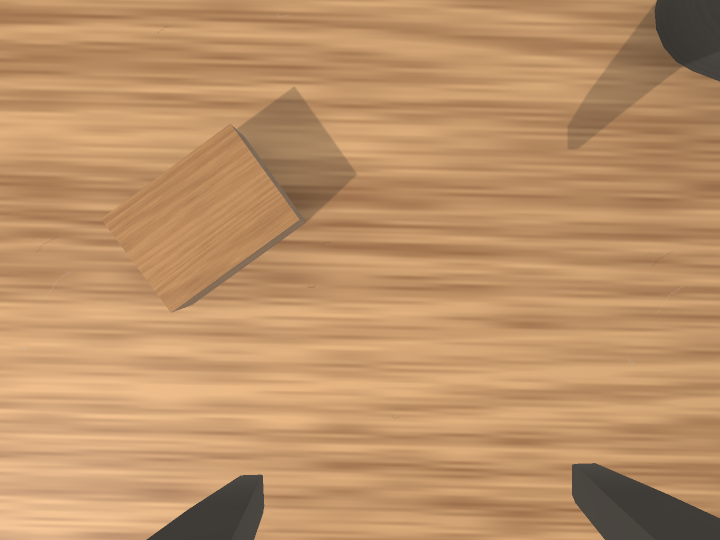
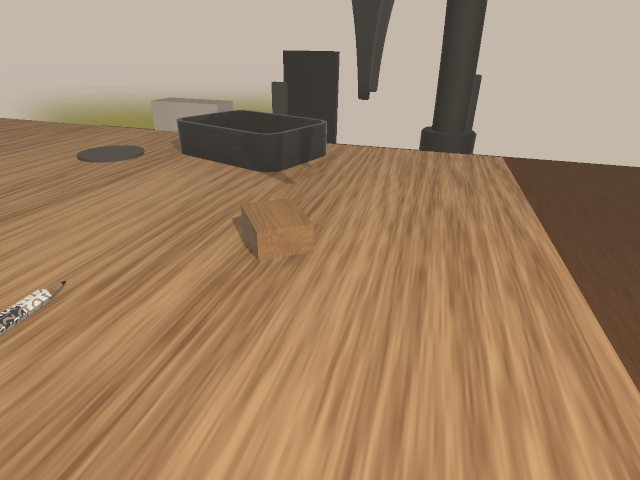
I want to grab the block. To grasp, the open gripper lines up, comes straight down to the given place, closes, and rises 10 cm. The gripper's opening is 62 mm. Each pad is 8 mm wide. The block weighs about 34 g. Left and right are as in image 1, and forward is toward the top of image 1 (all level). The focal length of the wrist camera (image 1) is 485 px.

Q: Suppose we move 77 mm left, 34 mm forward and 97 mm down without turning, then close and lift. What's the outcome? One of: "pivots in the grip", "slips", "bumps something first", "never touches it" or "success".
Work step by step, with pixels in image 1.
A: Open fingertips: (116, 283) and (272, 277)
Their height above the table: 8 mm
Way in: clear.
The fingers overlap it by 15 mm from their tips.
They meet a corner or a slope.
That's too steep for friction to hold.
Answer: slips

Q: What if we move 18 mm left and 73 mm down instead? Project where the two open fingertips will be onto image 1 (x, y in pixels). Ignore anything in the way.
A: (254, 384) and (430, 378)

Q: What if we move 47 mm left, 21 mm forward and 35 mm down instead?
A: (115, 348) and (343, 340)

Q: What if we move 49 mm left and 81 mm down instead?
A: (174, 378) and (343, 372)

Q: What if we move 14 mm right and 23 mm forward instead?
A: (332, 378) and (645, 368)

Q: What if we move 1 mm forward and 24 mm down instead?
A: (282, 436) and (530, 428)
